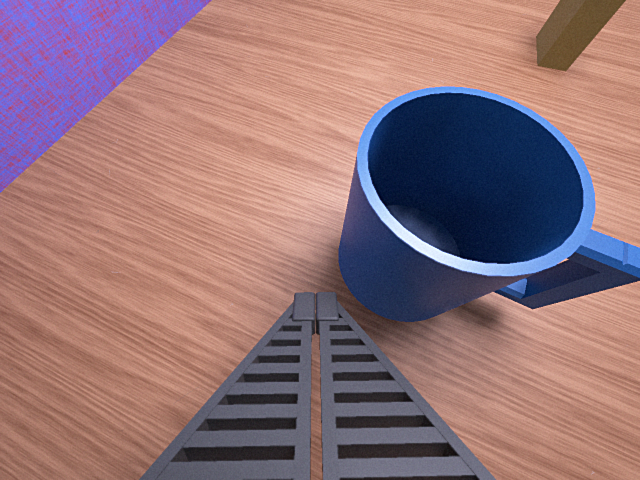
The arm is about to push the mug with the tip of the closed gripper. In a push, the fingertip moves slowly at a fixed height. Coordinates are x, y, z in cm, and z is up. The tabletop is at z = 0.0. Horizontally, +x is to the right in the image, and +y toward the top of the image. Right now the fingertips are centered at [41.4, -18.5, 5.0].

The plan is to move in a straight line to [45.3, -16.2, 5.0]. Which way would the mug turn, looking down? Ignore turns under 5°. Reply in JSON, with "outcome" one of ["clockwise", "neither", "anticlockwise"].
{"outcome": "neither"}

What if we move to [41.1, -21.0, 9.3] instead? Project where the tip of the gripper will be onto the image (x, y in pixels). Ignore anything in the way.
[299, 373]

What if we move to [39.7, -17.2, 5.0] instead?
[273, 268]

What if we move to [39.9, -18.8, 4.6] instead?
[276, 308]

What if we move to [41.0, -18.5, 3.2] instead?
[307, 308]
